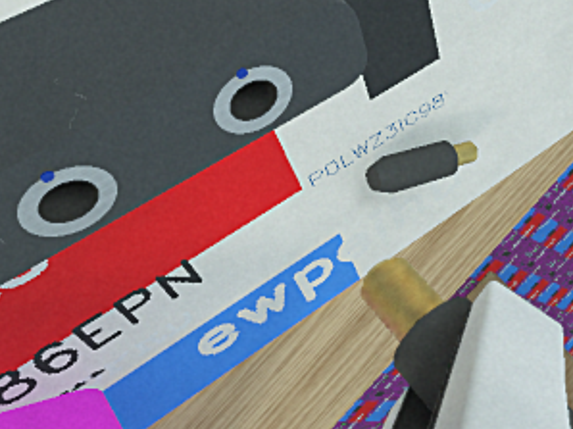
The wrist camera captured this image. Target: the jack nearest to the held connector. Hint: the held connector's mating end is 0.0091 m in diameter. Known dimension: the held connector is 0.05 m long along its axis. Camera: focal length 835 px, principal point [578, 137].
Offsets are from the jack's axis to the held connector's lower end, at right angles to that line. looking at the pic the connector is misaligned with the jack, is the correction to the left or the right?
to the right
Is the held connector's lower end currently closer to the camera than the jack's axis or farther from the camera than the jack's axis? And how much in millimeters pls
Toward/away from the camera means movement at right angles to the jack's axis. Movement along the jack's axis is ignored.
farther, 0.6 mm
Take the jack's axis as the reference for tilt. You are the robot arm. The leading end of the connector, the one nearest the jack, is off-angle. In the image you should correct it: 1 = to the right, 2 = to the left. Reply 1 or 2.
1
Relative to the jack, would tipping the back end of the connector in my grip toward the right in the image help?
No
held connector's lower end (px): [379, 273]
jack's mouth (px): [254, 100]
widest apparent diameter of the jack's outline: 53 px
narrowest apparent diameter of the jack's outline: 36 px
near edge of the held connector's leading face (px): [373, 266]
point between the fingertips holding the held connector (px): [475, 371]
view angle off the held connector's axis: 61.7 degrees
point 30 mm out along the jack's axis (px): [340, 203]
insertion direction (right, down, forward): [-0.66, -0.60, 0.45]
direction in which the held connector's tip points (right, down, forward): [-0.69, -0.59, 0.43]
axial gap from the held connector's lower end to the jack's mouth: 45.0 mm
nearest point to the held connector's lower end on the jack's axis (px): [390, 262]
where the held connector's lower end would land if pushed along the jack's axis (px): [244, 109]
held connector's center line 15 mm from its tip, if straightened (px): [434, 340]
